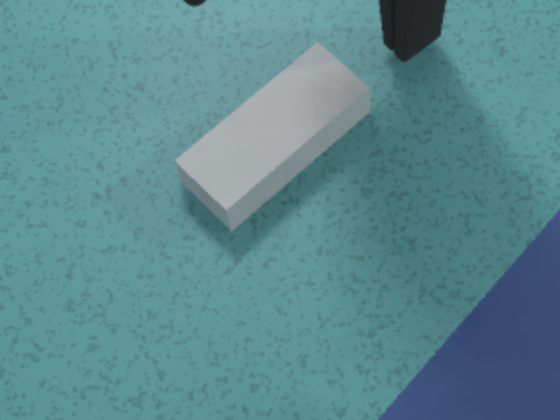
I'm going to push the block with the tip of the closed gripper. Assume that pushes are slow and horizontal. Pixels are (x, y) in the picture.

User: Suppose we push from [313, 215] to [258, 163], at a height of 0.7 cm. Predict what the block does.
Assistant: It slides, and turns clockwise by about 20° (seen from above).
